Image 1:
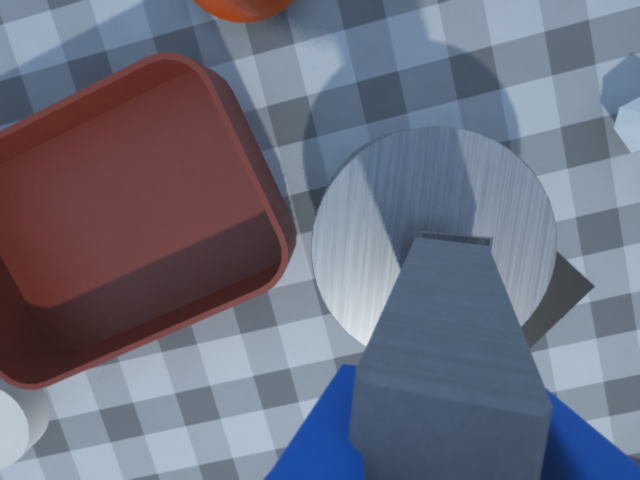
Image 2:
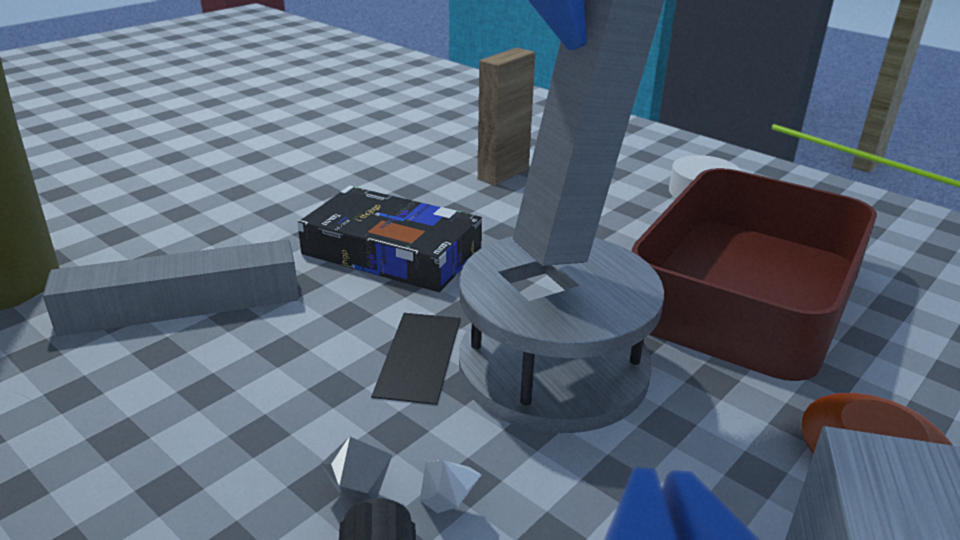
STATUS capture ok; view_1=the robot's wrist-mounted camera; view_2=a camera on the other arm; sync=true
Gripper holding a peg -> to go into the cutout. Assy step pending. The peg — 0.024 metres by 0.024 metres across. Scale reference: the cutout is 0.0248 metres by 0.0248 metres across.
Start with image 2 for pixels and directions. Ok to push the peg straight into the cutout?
Not yet. Tilt the peg's back end 10 degrees to the left and 6 degrees nearer to the camera, pivoting on its tip. Move the peg 4 mm to the left and 2 mm nearer to the camera. Then guide it straight in.
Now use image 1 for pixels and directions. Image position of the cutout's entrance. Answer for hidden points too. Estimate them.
[452, 269]
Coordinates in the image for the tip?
[447, 275]
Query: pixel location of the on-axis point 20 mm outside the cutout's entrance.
[464, 283]
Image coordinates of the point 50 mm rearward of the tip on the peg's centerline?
[445, 319]
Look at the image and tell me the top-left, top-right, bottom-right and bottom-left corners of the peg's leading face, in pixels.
[418, 240], [484, 248], [475, 310], [411, 301]
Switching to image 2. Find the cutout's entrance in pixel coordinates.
[538, 278]
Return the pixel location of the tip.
[549, 252]
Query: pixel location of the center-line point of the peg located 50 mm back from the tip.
[578, 143]
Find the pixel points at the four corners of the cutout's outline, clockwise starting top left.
[499, 272], [546, 259], [577, 285], [529, 299]
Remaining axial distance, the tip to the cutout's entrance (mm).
12 mm
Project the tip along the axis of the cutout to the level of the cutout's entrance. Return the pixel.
[547, 276]
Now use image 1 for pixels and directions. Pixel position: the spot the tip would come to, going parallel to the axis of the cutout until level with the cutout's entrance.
[440, 266]
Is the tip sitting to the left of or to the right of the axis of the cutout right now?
left
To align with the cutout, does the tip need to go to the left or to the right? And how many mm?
right, 4 mm
